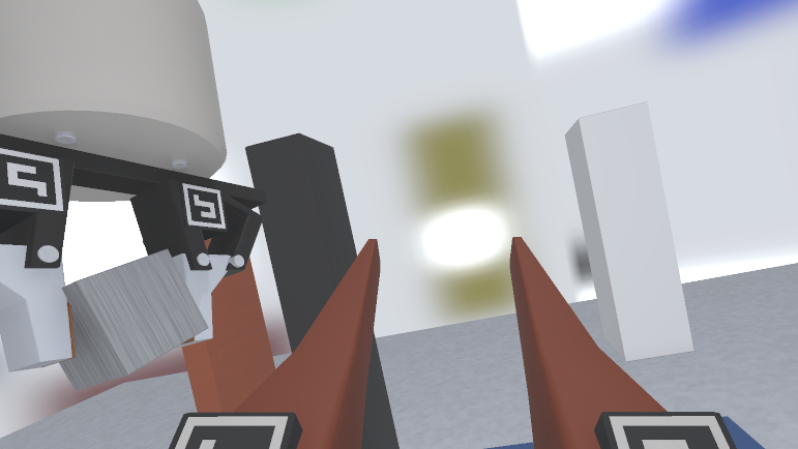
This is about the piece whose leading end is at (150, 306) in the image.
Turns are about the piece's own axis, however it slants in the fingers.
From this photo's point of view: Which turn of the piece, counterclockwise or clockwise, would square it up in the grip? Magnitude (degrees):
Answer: clockwise, 21 degrees
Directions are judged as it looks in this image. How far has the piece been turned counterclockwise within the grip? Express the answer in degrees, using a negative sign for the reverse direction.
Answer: 21
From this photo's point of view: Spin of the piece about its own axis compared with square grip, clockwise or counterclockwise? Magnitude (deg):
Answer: counterclockwise, 21 degrees
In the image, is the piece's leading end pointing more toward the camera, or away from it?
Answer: toward
